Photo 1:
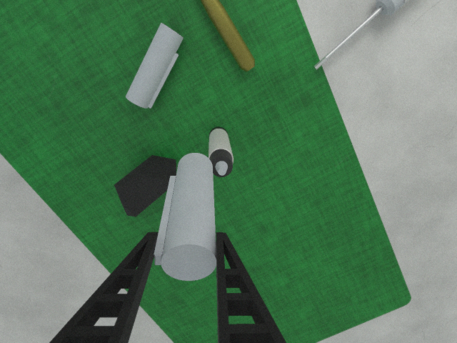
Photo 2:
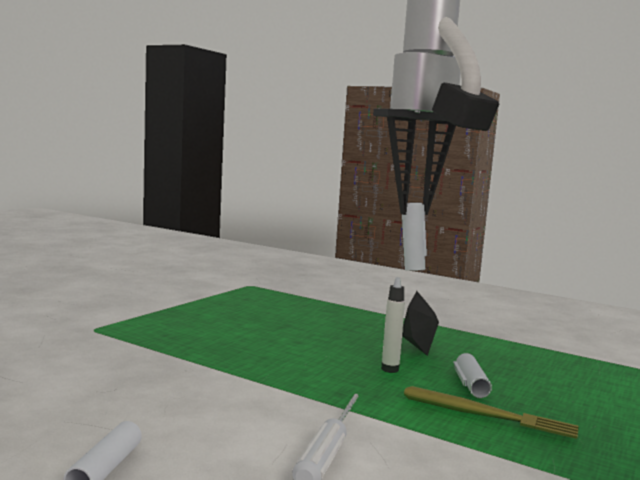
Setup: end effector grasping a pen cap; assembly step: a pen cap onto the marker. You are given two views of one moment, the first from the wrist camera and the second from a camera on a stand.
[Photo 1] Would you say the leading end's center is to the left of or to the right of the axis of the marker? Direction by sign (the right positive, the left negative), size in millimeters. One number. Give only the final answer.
-13.8
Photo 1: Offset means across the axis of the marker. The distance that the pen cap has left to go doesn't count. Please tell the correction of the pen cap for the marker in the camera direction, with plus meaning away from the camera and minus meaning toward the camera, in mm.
+4.6 mm
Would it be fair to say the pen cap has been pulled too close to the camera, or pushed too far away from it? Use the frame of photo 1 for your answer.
pulled
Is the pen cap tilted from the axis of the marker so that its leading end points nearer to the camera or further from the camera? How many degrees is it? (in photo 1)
nearer, 11°
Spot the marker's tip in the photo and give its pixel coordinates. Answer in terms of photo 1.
(222, 171)
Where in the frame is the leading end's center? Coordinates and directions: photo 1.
(195, 167)
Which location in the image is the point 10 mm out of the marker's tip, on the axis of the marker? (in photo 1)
(222, 179)
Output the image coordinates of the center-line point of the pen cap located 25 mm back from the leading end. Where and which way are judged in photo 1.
(193, 199)
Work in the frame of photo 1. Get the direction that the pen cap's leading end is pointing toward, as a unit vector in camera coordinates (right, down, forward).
[-0.06, -0.52, 0.85]
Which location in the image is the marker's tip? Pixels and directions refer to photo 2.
(398, 277)
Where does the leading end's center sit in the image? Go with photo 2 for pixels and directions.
(415, 269)
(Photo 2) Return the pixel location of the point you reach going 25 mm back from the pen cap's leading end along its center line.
(413, 240)
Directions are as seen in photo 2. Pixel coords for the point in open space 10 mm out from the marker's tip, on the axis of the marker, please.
(399, 266)
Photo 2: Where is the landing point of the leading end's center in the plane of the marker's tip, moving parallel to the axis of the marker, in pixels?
(414, 278)
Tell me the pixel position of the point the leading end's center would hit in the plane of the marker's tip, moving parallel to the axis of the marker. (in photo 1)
(196, 162)
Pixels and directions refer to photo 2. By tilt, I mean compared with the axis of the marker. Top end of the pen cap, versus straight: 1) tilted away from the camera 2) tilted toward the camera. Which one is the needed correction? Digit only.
2
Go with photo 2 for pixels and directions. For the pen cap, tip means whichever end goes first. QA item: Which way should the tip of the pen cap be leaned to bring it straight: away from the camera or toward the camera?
The tip should be leaned 8° away from the camera.
